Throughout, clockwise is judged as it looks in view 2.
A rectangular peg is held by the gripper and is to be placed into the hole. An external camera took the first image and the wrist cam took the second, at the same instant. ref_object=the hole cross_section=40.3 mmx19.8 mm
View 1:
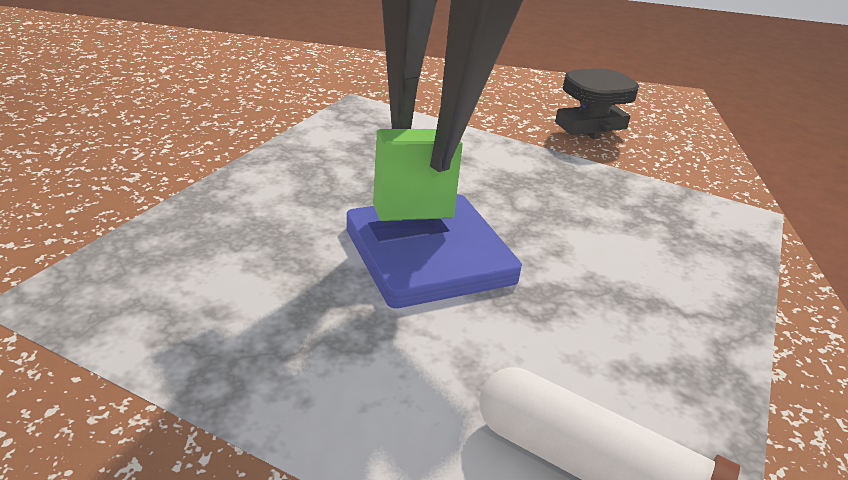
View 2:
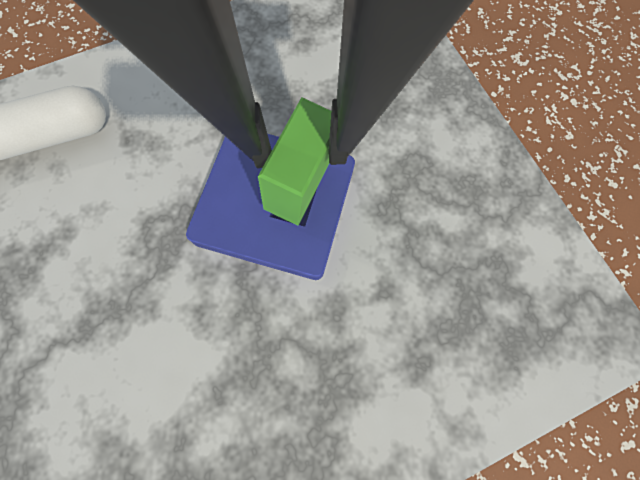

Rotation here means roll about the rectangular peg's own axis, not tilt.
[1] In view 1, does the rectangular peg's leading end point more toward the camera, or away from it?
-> Away

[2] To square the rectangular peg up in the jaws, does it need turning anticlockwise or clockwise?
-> Anticlockwise

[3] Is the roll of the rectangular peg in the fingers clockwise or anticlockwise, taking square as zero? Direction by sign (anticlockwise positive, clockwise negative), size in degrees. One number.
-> -28
